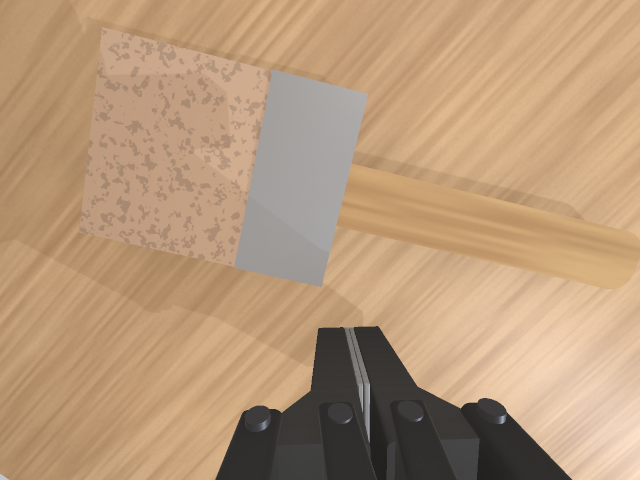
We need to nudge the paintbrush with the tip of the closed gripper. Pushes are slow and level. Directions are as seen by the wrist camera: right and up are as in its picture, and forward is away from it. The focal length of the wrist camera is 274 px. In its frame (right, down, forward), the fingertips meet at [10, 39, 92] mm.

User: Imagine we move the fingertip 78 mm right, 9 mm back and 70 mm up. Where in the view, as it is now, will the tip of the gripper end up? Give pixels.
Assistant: [609, 136]

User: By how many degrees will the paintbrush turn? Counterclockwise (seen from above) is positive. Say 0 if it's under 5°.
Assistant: 28
